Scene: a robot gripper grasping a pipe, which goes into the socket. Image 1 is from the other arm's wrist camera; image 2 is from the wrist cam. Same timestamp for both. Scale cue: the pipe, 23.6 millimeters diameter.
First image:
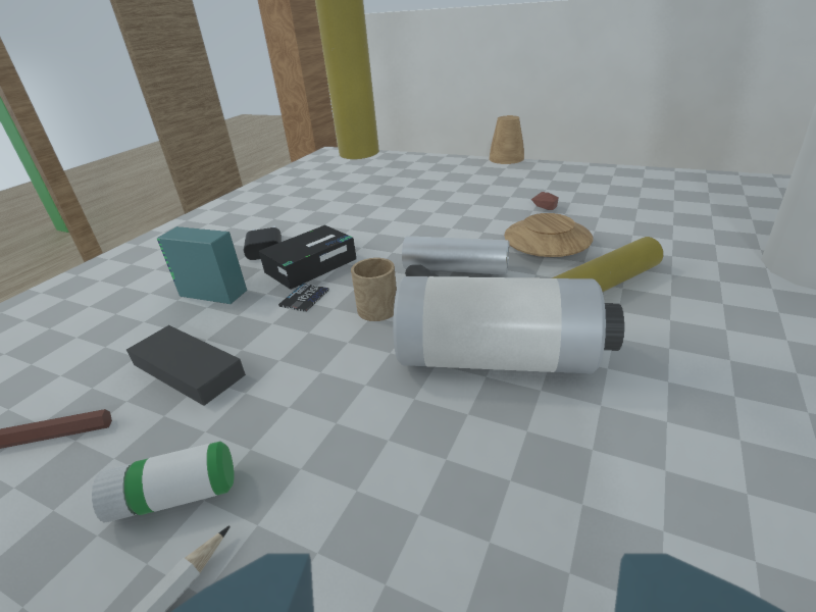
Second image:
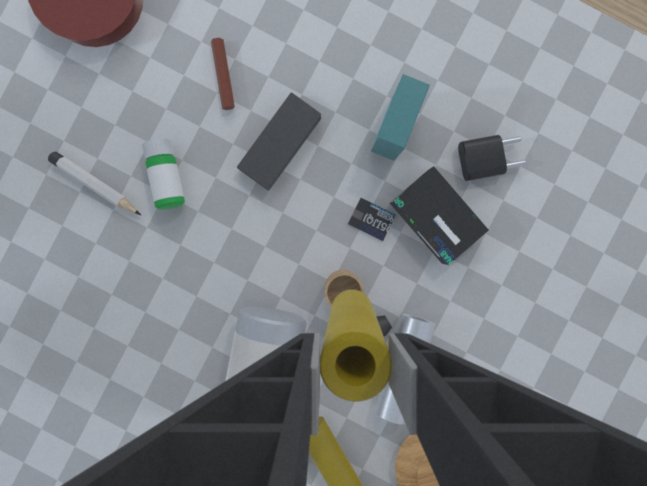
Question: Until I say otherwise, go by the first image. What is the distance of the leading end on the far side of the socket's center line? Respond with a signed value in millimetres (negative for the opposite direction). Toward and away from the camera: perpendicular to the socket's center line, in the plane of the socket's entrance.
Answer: 1.2
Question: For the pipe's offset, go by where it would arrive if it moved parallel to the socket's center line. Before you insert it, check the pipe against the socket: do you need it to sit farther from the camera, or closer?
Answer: Closer
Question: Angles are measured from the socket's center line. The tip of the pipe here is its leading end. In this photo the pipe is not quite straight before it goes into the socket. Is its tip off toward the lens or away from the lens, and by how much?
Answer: Away from the lens, 3°
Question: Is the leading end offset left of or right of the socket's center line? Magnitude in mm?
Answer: Right, 0.8 mm
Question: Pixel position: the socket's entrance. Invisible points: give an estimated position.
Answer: (372, 267)
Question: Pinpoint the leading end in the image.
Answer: (359, 152)
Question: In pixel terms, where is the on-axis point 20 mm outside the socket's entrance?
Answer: (369, 240)
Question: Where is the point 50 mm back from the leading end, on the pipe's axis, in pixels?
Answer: (346, 57)
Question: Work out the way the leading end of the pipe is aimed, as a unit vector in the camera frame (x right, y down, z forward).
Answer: [0.06, 0.81, 0.59]
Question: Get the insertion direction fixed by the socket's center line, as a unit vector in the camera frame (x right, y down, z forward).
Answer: [0.07, 0.83, 0.55]
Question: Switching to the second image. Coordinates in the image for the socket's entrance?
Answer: (344, 292)
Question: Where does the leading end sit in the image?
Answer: (352, 310)
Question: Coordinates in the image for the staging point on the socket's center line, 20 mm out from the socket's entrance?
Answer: (345, 296)
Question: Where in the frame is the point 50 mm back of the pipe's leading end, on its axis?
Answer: (353, 327)
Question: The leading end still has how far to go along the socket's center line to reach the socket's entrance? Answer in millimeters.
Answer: 76.0 mm
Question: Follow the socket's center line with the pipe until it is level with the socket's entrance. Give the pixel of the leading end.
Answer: (346, 293)
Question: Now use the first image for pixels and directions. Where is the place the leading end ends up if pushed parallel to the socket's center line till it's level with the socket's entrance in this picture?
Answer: (373, 266)
